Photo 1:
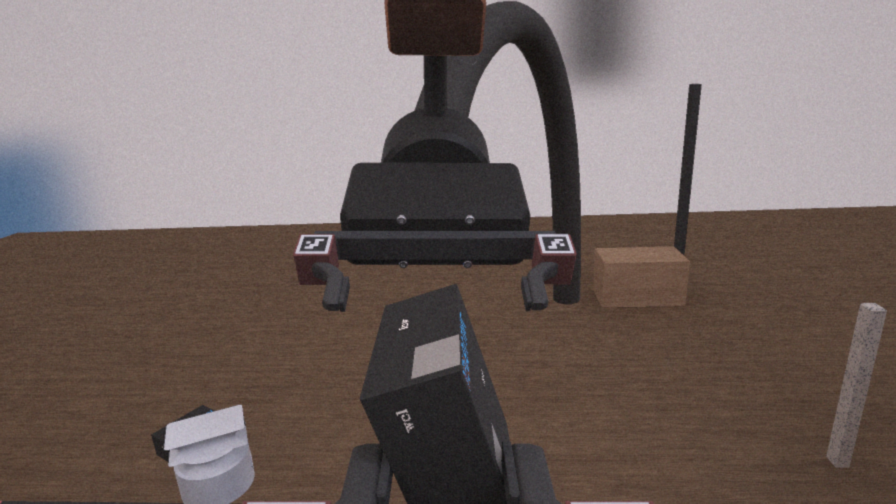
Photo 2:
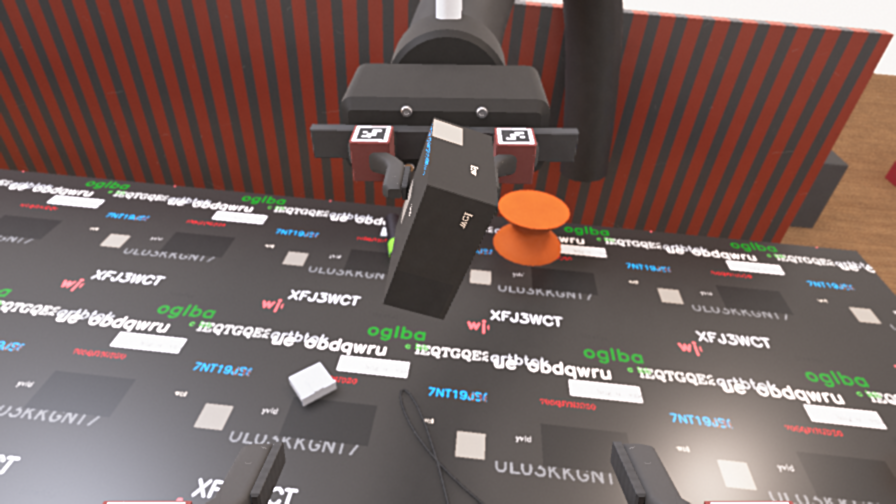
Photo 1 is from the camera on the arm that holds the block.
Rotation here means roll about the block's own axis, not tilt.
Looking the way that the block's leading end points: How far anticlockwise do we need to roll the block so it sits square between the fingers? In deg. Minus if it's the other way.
-19

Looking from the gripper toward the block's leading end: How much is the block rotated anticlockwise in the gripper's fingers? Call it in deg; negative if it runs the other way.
19

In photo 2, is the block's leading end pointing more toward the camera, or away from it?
toward

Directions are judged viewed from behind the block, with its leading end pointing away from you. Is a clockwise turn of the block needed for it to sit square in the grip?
yes

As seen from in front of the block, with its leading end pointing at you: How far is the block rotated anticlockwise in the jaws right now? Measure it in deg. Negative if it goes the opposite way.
-19
